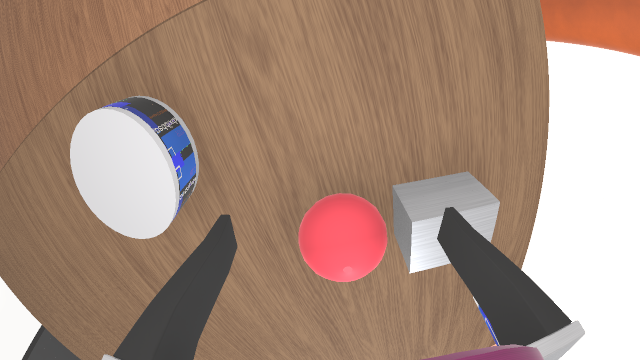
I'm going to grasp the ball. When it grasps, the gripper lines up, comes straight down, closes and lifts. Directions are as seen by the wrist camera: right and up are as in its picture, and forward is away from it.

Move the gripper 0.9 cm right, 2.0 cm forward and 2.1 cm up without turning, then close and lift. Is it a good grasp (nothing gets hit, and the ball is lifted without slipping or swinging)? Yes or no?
No
